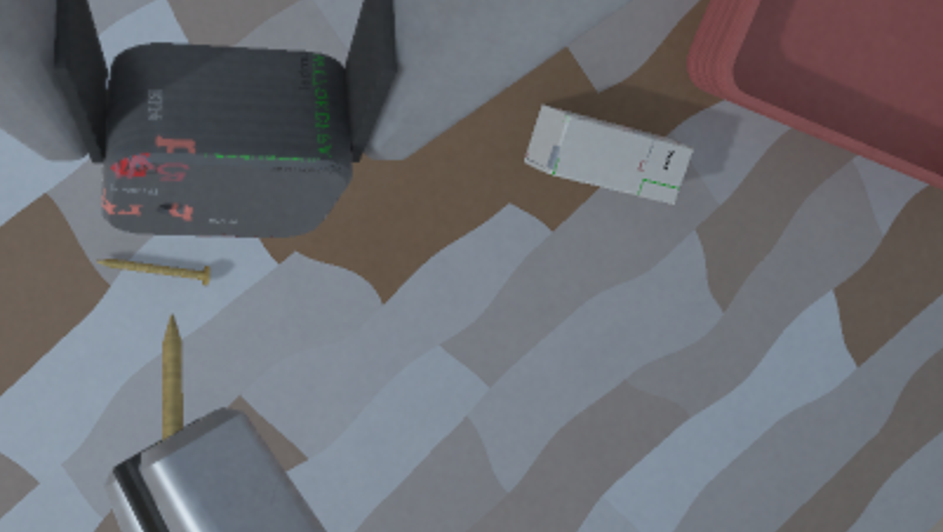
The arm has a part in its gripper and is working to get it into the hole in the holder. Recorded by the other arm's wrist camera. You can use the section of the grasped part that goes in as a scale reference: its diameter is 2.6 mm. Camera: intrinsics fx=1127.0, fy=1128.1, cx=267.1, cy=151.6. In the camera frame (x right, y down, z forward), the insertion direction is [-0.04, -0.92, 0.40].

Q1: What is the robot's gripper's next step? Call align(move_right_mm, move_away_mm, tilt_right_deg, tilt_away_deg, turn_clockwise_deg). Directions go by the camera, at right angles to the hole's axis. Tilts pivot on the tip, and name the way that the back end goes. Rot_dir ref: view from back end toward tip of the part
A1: align(0.1, 0.1, 0, 0, 0)
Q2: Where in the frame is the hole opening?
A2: [172, 209]
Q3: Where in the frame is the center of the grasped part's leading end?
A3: [172, 314]
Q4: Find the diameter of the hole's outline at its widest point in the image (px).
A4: 25 px
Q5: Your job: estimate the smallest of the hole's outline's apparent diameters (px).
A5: 9 px
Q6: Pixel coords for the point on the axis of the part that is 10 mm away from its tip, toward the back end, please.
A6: [172, 392]
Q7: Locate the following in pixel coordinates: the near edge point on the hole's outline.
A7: [172, 204]
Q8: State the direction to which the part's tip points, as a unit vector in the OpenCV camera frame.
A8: [-0.04, -0.92, 0.40]
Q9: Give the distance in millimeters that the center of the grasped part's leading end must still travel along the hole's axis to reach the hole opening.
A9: 14.4 mm
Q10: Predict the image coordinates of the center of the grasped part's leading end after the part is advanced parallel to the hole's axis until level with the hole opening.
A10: [171, 208]
